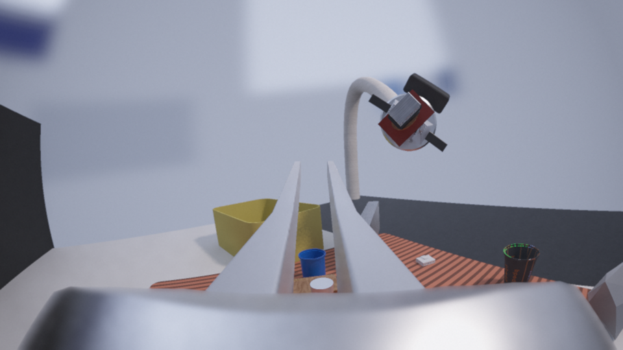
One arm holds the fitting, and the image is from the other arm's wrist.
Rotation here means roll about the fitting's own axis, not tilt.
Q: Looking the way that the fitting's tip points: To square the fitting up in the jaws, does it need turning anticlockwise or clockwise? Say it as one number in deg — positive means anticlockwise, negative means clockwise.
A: -13
